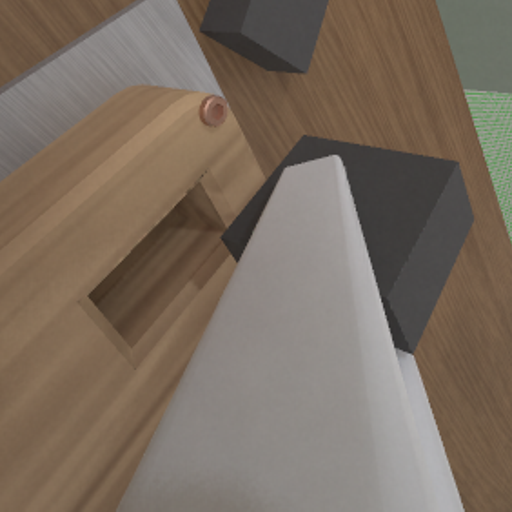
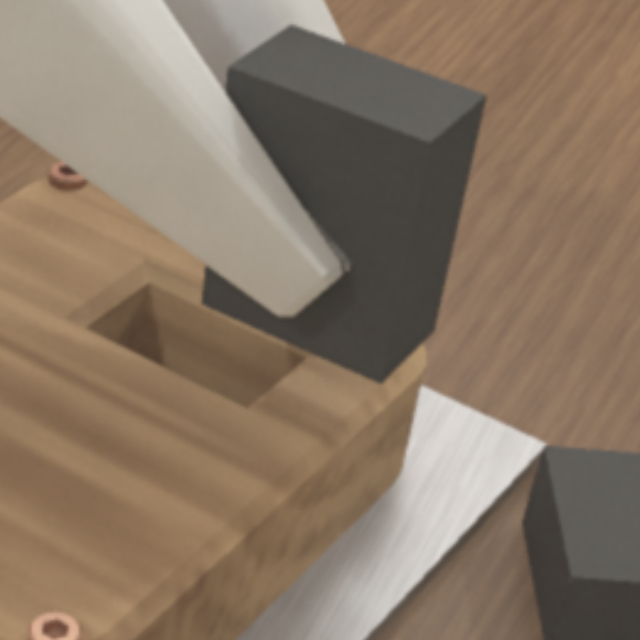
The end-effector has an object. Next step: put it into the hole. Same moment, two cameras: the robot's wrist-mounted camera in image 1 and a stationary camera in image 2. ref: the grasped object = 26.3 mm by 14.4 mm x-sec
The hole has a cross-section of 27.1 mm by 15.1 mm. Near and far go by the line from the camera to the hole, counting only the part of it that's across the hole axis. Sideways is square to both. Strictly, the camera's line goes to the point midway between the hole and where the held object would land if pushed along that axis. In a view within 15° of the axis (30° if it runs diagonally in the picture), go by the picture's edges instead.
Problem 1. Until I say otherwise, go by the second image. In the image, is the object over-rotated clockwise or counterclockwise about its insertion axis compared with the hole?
counterclockwise
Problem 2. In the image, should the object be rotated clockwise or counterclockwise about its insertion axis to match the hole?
clockwise
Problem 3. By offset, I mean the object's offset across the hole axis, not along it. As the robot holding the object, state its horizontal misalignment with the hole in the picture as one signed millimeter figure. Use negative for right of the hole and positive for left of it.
-15.5 mm
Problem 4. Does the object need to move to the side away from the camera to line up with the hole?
Yes
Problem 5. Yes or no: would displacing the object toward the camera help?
No
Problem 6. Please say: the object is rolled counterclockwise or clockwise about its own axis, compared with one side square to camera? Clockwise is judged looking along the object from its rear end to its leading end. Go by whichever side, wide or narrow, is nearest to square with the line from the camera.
Clockwise
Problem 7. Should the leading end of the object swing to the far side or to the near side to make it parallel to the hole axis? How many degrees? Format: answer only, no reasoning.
0°
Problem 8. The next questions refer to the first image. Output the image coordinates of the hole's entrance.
(174, 263)
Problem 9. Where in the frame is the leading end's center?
(279, 207)
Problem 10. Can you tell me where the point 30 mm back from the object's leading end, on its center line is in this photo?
(417, 247)
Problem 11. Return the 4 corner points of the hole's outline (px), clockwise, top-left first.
(206, 182), (236, 235), (138, 353), (93, 299)
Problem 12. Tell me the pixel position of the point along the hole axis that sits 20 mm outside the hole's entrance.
(250, 297)
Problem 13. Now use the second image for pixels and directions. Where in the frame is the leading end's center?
(317, 318)
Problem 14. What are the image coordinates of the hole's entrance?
(196, 331)
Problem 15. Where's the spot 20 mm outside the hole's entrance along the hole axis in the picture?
(210, 205)
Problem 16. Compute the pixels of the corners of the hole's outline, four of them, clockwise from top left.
(84, 316), (149, 270), (309, 346), (247, 397)
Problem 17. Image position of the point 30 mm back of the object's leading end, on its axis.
(352, 107)
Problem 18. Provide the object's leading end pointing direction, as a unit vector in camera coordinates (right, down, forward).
[-0.07, 0.75, 0.66]
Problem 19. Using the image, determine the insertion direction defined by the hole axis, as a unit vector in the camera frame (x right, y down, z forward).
[-0.07, 0.75, 0.66]
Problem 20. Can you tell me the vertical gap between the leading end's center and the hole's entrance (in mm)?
11.4 mm
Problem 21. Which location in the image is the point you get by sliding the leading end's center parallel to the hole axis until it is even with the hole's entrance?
(305, 388)
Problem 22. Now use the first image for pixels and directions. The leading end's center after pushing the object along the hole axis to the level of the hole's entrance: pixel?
(238, 196)
